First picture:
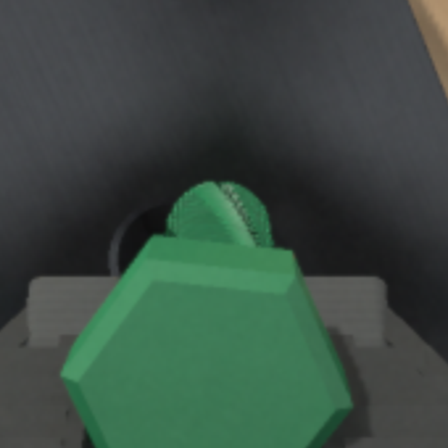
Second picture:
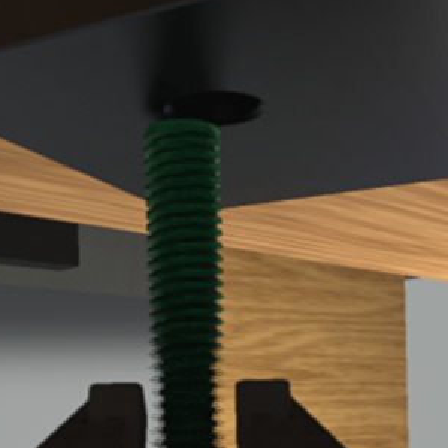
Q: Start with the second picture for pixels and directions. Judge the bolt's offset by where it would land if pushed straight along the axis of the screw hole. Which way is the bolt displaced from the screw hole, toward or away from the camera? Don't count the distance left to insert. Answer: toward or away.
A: away
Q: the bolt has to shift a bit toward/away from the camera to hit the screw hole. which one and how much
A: toward, 4.1 mm
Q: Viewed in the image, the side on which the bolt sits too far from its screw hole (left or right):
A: Left
